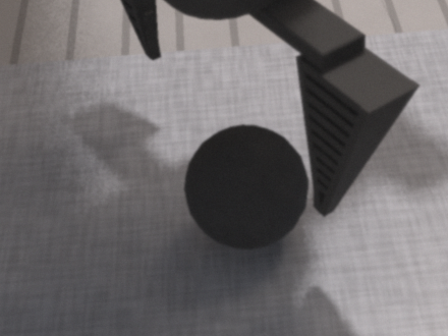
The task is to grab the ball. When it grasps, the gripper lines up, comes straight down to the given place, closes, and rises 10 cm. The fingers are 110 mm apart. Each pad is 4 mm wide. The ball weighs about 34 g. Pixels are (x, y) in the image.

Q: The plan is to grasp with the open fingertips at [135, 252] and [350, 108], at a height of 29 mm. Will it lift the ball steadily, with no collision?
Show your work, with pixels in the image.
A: Way in: clear.
The fingers overlap it by 19 mm from their tips.
Width at the pads: 45 mm
Once gripped, the pads press on it about 10° from head-on.
Weight: about 34 g
Center of mass: [246, 187], 1 mm horizontally from the middle of where it's gripped
The pads can hold that.
Answer: Yes.
